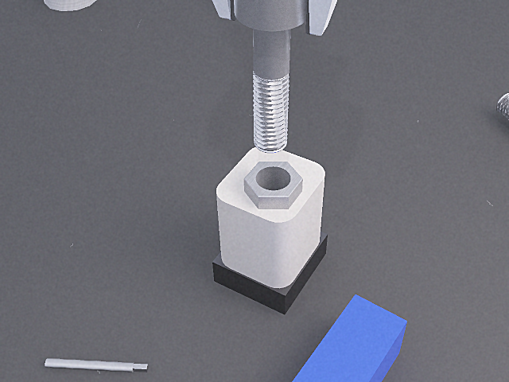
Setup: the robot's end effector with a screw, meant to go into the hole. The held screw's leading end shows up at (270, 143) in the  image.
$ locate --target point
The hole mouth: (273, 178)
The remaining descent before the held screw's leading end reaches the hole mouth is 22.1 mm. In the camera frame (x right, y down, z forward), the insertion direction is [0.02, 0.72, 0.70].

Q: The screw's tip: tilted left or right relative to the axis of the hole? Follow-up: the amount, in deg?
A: left, 1°
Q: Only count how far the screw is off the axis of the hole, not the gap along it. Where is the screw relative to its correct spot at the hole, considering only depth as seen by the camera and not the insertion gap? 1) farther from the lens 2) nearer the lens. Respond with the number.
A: 1
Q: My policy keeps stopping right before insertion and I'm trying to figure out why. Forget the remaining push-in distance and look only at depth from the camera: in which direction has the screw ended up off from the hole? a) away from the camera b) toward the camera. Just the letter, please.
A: a
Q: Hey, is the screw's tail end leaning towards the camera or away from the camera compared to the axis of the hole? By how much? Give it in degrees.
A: towards, 1°
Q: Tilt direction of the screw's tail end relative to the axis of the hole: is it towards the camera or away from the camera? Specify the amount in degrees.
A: towards, 1°
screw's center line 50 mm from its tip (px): (271, 72)
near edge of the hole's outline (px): (273, 190)
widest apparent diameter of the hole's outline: 35 px
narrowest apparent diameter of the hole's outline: 24 px
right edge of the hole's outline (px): (290, 178)
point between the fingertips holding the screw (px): (272, 23)
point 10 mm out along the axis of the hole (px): (273, 166)
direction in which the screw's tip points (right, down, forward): [0.01, 0.71, 0.71]
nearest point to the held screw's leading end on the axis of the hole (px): (273, 150)
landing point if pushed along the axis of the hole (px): (270, 170)
